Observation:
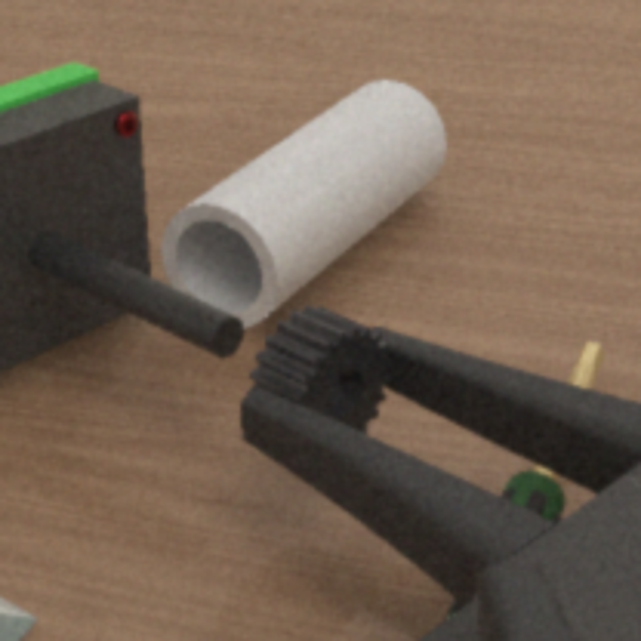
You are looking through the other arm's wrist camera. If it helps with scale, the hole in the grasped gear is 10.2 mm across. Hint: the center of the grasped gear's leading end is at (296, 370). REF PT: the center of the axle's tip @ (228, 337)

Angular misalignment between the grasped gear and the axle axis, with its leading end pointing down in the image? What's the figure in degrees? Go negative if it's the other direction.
0

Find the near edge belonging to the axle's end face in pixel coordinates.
(215, 331)

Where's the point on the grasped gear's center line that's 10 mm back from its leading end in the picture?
(332, 387)

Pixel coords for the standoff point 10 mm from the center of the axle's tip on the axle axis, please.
(261, 353)

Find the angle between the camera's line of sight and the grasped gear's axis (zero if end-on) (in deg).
53

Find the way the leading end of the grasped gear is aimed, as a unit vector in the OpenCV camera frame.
[-0.70, -0.29, 0.65]
